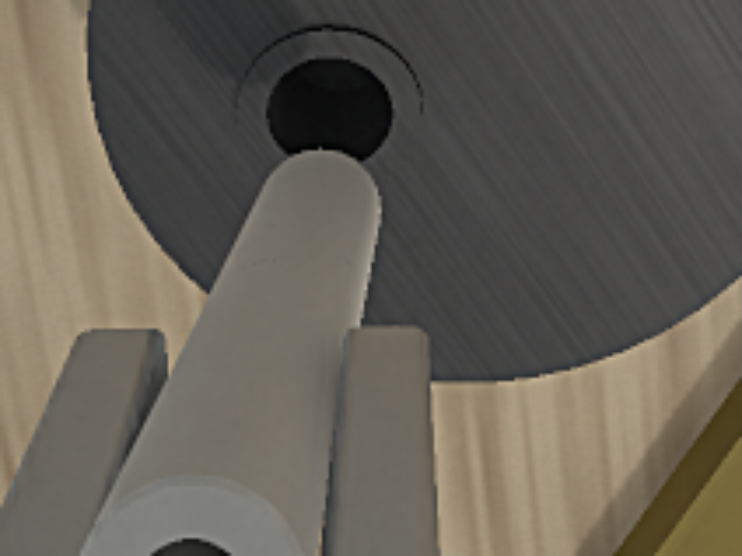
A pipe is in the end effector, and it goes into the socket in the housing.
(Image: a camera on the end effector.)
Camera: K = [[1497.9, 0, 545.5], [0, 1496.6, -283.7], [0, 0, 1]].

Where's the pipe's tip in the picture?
(319, 211)
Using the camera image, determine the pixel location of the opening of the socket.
(329, 113)
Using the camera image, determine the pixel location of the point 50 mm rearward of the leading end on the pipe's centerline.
(263, 377)
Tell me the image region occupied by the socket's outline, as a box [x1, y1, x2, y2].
[266, 57, 392, 169]
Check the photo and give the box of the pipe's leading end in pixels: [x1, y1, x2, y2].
[258, 150, 380, 272]
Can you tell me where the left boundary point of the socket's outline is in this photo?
(267, 105)
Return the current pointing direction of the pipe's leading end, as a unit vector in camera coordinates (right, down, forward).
[-0.06, 0.05, 1.00]
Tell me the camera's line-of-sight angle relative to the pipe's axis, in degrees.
16°
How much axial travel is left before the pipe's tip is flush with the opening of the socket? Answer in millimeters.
20.7 mm
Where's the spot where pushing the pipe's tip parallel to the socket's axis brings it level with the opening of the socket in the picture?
(333, 118)
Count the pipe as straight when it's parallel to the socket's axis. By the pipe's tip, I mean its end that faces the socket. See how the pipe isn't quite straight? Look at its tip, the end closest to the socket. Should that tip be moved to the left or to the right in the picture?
Left
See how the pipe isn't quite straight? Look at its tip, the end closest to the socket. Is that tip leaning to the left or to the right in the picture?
Right
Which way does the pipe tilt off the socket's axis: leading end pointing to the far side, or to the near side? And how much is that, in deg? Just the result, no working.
far side, 18°
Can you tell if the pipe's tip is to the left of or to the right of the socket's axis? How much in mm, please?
right, 0.6 mm
